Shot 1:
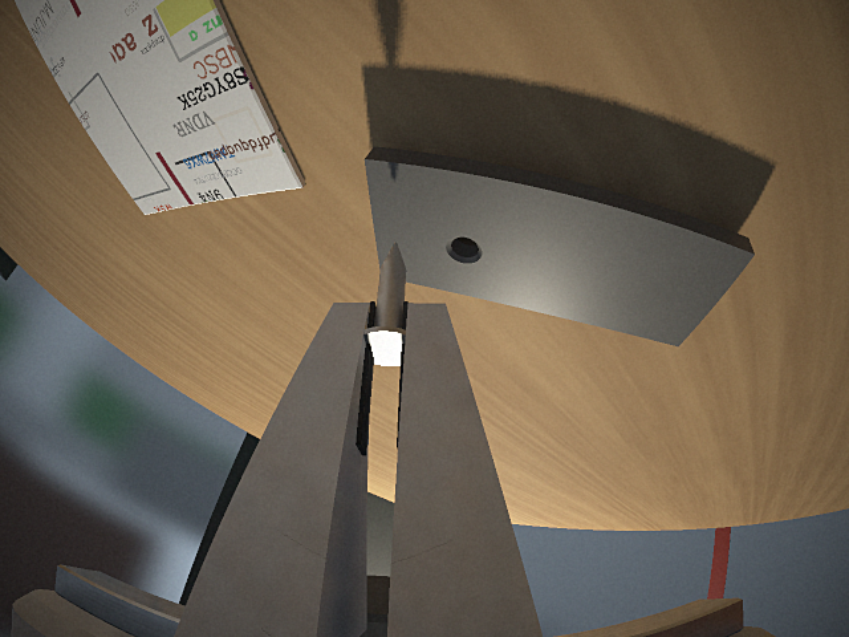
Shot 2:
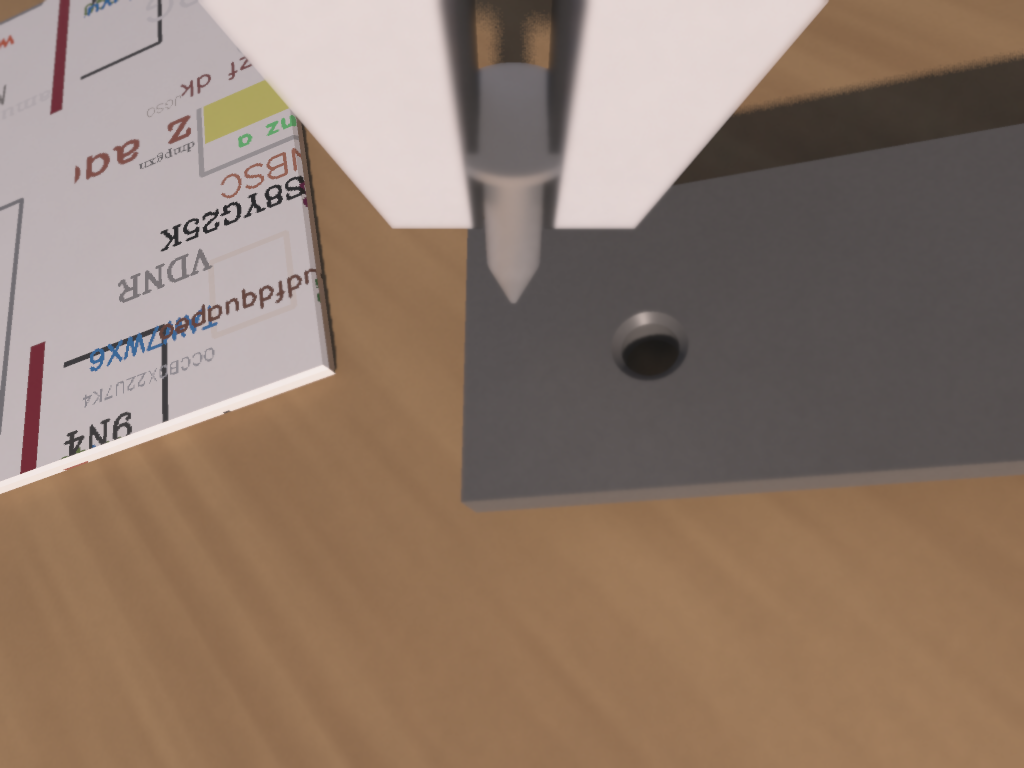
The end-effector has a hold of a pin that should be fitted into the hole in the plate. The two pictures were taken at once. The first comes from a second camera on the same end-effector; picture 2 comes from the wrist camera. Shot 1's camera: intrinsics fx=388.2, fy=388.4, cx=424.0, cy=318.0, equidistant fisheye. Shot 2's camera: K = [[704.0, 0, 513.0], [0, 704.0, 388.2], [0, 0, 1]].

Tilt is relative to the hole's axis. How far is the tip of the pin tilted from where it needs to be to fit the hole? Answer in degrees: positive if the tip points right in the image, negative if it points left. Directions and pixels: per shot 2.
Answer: -15.4°

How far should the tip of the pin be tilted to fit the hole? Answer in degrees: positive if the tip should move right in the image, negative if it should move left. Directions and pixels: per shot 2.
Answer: +15.4°

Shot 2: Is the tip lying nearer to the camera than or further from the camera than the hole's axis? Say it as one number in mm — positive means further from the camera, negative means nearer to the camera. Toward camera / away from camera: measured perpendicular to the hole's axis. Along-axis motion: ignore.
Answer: 8.5

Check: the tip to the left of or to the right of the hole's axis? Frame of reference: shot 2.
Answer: Left
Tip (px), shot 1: (395, 243)
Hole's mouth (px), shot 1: (463, 250)
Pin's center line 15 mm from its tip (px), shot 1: (391, 297)
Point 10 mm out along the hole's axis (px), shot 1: (453, 282)
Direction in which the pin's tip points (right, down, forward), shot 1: [0.01, -0.81, 0.58]
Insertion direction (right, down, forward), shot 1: [0.28, -0.79, 0.54]
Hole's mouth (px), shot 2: (649, 345)
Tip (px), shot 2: (513, 300)
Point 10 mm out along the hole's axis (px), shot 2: (639, 303)
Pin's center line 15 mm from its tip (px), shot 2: (513, 215)
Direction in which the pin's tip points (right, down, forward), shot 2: [0.00, 0.41, 0.91]
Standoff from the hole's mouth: 6.4 mm
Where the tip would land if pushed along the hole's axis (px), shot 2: (527, 326)
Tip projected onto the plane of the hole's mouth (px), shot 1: (404, 224)
